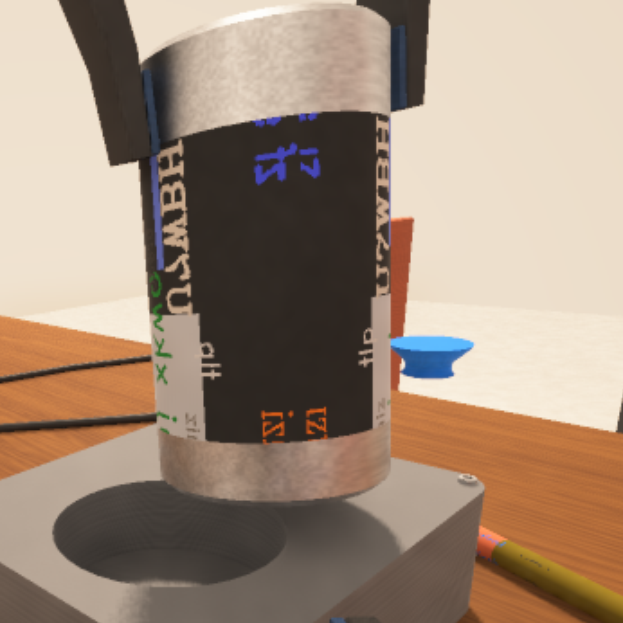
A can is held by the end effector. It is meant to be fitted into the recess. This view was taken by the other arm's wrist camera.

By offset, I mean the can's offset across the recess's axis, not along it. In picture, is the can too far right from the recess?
Yes

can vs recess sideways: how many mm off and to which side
26.7 mm, right

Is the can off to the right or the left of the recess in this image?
The right

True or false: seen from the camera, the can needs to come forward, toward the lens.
True

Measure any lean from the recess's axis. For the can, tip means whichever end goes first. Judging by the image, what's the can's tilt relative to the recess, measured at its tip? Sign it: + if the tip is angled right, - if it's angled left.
3°

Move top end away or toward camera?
toward

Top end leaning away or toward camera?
away

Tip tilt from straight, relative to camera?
6° toward the camera.
